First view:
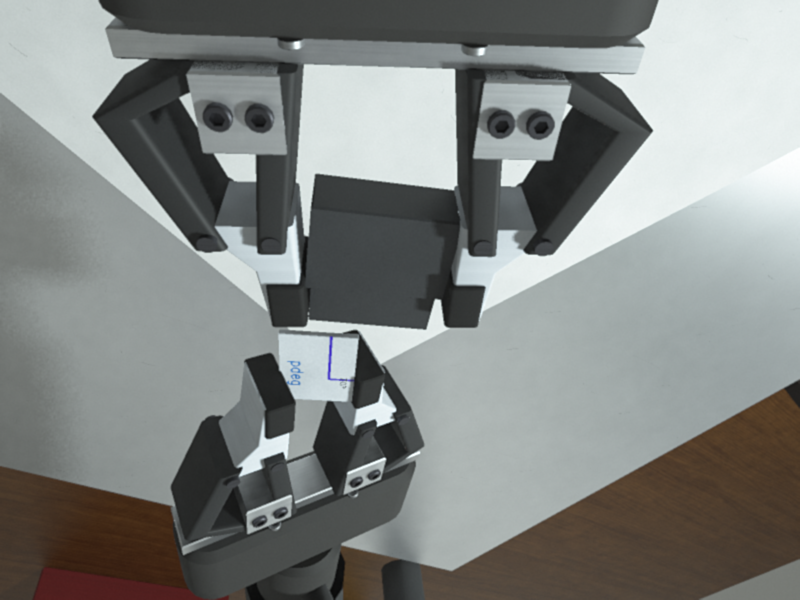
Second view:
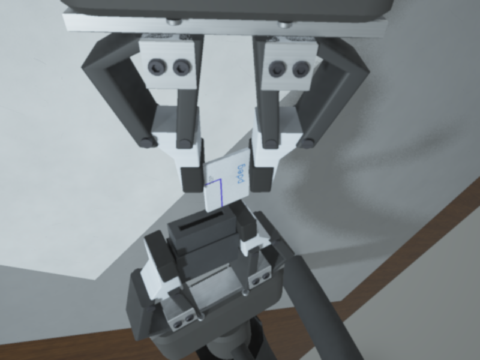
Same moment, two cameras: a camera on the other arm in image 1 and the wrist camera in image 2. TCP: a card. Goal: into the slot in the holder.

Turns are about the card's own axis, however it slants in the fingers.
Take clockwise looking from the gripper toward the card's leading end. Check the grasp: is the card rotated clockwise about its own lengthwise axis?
no
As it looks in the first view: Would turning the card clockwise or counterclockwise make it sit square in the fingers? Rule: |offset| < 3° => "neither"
counterclockwise
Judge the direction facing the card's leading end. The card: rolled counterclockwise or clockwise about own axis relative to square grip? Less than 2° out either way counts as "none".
clockwise
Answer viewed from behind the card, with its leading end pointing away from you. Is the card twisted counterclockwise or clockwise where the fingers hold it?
counterclockwise
